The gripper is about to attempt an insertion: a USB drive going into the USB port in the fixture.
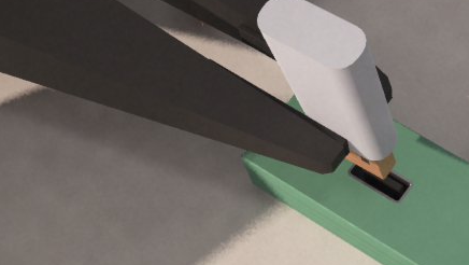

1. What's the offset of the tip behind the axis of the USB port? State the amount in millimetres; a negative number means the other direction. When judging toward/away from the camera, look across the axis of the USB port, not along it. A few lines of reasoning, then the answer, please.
Tip at [366, 157], USB port at [380, 178]
Gap along the axis ≈ 10.3 mm
Pushed straight in, it lands at [369, 181]
Its miss has a component of 1.6 px toward the viewer
Scale that way ≈ 4.18 px/mm
Offset = 1.6 / 4.18 = 0.4 mm
So: -0.4
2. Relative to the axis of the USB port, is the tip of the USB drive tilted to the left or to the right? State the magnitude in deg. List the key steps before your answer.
Tip at [366, 157]
30 mm back along its center line: [331, 77]
If it were straight, that would be at [353, 69]
The difference has a component of 22.7 px to the left
At about 6.13 px/mm, that's 22.7 / 6.13 = 3.7 mm
Its top leans asin(3.7 / 30) = 7° that way, so its tip points to the right
So: right, 7 degrees
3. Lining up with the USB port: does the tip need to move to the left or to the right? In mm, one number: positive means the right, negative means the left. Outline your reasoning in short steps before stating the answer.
Tip at [366, 157], USB port at [380, 178]
Gap along the axis ≈ 10.3 mm
Pushed straight in, it lands at [369, 181]
Its miss has a component of 10.9 px to the left
Scale that way ≈ 4.69 px/mm
Offset = 10.9 / 4.69 = 2.3 mm
So: 2.3
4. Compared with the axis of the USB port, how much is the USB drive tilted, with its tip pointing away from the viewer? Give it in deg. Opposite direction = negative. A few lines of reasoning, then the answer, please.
If it were straight, the USB drive would be seen about 29° from end-on
It's seen about 28° from end-on
Its top leans 29 - 28 = 1° toward the viewer, so its tip points away from the viewer
So: 1
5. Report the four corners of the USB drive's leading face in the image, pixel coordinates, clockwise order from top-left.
[348, 135], [396, 162], [384, 180], [335, 153]
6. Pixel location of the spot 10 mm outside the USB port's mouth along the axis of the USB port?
[377, 155]
